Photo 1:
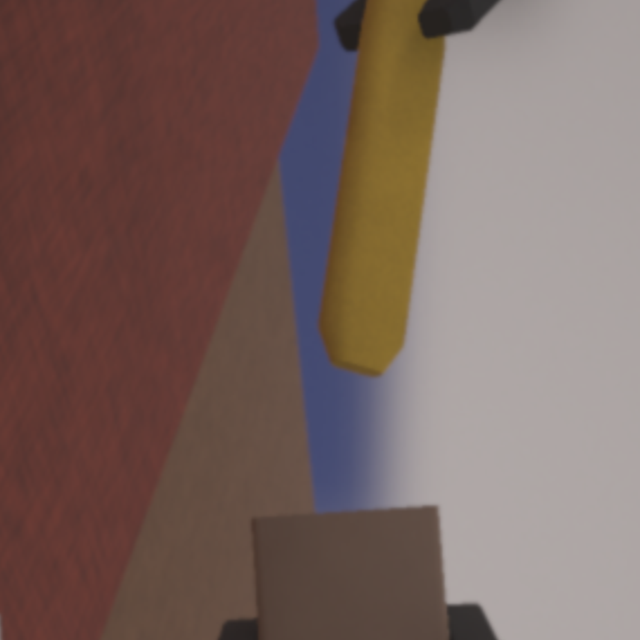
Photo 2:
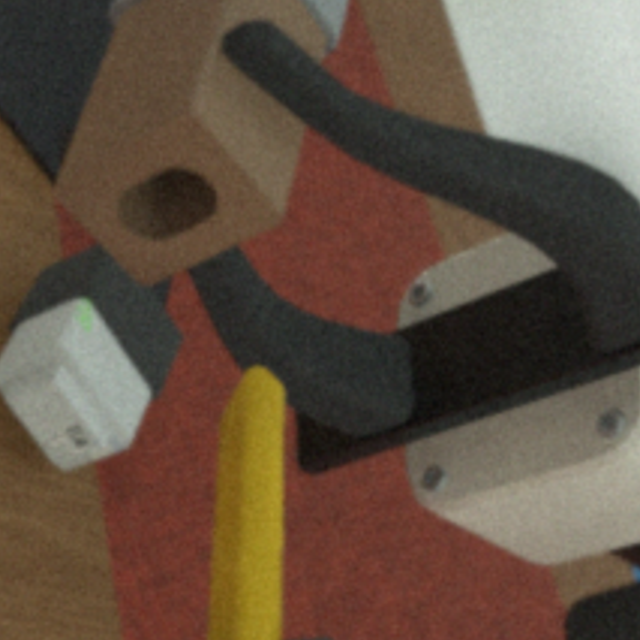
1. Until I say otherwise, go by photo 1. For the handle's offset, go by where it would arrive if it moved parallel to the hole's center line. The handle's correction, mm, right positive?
-2.7 mm

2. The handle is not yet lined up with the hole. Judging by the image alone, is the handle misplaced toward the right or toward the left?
Toward the right

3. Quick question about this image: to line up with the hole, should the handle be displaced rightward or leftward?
It should be displaced leftward.

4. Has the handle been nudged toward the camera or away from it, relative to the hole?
Toward it

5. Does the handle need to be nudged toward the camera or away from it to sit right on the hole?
Away from it

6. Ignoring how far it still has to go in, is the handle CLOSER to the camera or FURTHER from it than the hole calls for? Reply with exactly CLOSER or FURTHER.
CLOSER

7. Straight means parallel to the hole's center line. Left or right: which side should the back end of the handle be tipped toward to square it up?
Left

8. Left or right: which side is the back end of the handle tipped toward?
Right

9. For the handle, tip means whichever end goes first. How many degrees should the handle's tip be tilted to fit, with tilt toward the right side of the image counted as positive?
12°
